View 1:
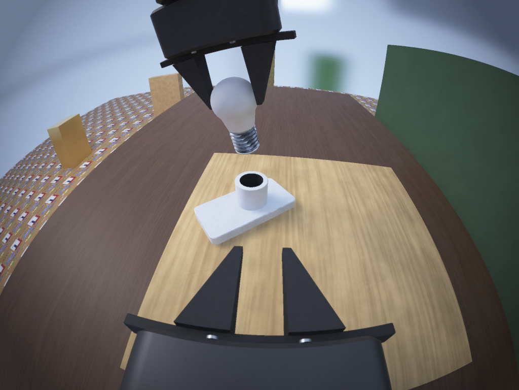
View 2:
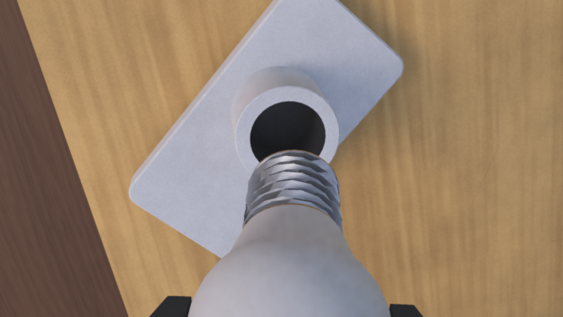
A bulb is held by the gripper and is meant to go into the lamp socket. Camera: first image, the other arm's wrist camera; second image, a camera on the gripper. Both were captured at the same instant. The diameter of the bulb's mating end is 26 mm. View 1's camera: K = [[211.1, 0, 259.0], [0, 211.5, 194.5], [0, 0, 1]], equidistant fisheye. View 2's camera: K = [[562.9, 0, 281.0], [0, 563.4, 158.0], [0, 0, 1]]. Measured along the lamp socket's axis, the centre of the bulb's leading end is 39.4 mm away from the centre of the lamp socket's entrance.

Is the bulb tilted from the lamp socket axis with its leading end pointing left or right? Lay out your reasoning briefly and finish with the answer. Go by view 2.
Leading end at (293, 186)
30 mm back along its center line: (291, 258)
If it were straight, that would be at (312, 240)
The difference has a component of 26.2 px left
At about 4.24 px/mm, that's 26.2 / 4.24 = 6.2 mm
Its back end leans asin(6.2 / 30) = 12° that way, so its leading end points right
Answer: Right
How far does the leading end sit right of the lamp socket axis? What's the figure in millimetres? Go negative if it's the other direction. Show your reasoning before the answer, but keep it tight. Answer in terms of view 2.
Leading end at (293, 186), lamp socket at (288, 138)
Gap along the axis ≈ 39.4 mm
Pushed straight in, it lands at (277, 137)
Its miss has a component of 10.2 px left
Scale that way ≈ 2.88 px/mm
Offset = 10.2 / 2.88 = 3.5 mm
Answer: -3.5
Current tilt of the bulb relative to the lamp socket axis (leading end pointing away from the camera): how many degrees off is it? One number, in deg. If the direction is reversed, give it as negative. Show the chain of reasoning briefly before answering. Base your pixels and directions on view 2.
Leading end at (293, 186)
30 mm back along its center line: (291, 258)
If it were straight, that would be at (312, 240)
The difference has a component of 11.4 px away from the camera
At about 3.61 px/mm, that's 11.4 / 3.61 = 3.2 mm
Its back end leans asin(3.2 / 30) = 6° that way, so its leading end points towards the camera
Answer: -6
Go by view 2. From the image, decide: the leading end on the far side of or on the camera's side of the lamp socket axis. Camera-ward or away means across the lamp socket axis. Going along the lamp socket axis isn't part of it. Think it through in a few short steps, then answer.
View 2: leading end at (293, 186), lamp socket at (288, 138)
View 1: leading end at (247, 147), lamp socket at (251, 180)
Let g be the gap along the axis, d the offset away from view 2's camera, and s the offset to the right in view 2
s ≈ -3.5 mm
In view 2 it looks 13.3 mm out along the axis: 0.37 g + 0.93 d + 0.02 s = 13.3
In view 1 it looks 32.8 mm out along the axis: 0.81 g - 0.59 d + 0.01 s = 32.8
Solving: g = 39.5 mm, d = -1.4 mm
Answer: Camera's side
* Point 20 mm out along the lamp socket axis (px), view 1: (251, 164)
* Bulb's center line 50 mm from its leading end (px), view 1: (234, 103)
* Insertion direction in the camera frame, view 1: [-0.01, 0.77, 0.64]
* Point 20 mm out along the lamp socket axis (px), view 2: (296, 160)
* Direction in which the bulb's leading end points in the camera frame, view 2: [0.04, -0.53, 0.85]
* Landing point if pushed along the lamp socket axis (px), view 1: (248, 179)
